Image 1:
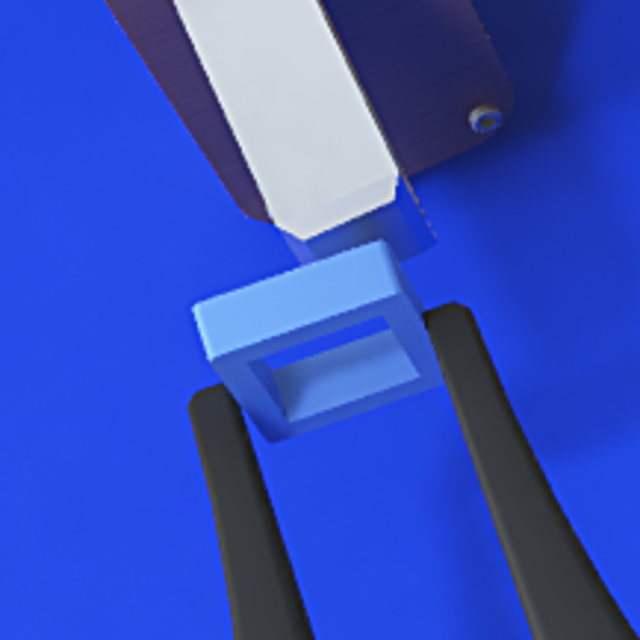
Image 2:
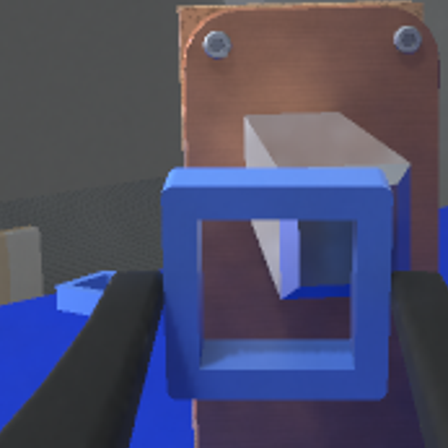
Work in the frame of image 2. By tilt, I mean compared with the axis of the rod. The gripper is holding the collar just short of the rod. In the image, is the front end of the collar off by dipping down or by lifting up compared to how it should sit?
up
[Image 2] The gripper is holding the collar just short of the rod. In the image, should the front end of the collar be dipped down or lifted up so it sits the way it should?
down
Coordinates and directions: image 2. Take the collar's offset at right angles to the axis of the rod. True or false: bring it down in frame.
False
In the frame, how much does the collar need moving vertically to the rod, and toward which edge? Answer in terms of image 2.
2.8 mm, toward the top edge
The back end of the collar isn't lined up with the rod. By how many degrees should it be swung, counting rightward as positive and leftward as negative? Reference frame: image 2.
+5.6°
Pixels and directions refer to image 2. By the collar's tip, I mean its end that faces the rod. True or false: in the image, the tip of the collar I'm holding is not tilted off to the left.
True
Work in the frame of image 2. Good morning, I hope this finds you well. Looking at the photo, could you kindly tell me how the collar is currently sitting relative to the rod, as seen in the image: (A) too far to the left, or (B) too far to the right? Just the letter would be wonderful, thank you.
A
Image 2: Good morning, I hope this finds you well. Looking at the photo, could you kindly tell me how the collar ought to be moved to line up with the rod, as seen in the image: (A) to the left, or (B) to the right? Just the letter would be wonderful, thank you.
B
